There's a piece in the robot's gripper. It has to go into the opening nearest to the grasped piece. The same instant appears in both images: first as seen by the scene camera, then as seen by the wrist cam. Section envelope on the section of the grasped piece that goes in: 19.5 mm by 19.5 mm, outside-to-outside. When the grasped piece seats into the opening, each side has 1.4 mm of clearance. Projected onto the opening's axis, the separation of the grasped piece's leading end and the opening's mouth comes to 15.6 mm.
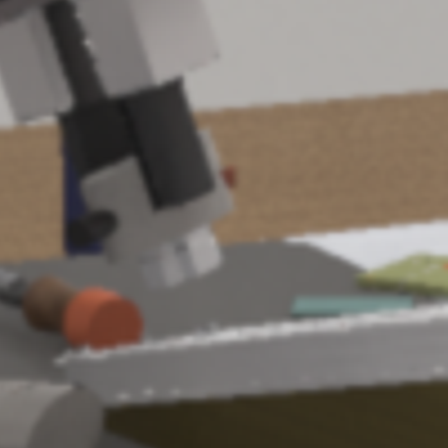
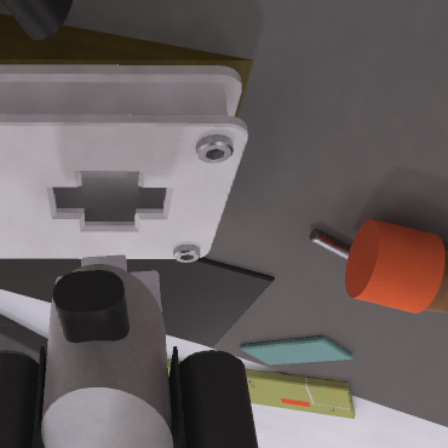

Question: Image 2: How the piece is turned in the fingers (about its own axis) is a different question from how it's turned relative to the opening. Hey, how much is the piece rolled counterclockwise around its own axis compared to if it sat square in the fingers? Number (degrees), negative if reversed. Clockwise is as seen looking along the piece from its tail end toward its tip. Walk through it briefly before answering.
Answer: Across its tip, its midline runs from (61, 288) to (156, 282)
Square in the fingers, that would run from (61, 285) to (156, 285)
So it's rolled about 6° counterclockwise
Answer: 6

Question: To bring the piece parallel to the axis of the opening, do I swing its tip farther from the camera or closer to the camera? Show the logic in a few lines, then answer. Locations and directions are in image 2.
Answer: If it were straight, the piece would be seen about 68° from end-on
It's seen about 55° from end-on
Its tail end leans 68 - 55 = 13° closer to the camera, so its tip points farther from the camera
Answer: closer

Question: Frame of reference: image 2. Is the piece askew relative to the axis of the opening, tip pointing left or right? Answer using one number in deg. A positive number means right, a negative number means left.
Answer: 0

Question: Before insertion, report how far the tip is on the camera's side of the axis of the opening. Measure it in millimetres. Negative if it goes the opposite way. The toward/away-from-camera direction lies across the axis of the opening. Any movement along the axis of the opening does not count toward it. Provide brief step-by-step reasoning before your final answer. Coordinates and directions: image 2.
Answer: Image 2: tip at (109, 285), opening at (109, 204)
Image 1: tip at (185, 275), opening at (180, 340)
Let g be the gap along the axis, d the offset away from image 2's camera, and s the offset to the right in image 2
s ≈ 0.0 mm
In image 2 it looks 15.7 mm out along the axis: 0.87 g + 0.5 d = 15.7
In image 1 it looks 3.7 mm across the axis (right is positive): 0.83 d - 0.55 s = 3.7
Solving: g = 15.5 mm, d = 4.5 mm
Answer: -4.5

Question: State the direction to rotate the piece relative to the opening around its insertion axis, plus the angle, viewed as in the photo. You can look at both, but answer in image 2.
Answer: clockwise, 6°

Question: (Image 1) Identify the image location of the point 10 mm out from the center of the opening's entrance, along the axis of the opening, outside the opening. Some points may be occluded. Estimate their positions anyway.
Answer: (174, 300)

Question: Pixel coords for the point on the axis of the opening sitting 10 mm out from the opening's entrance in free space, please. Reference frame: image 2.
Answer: (109, 249)

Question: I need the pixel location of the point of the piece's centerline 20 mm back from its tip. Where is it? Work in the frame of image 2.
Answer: (109, 381)

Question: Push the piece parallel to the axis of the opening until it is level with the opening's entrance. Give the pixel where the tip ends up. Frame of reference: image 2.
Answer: (109, 214)

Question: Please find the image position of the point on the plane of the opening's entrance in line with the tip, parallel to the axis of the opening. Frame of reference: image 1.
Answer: (194, 337)
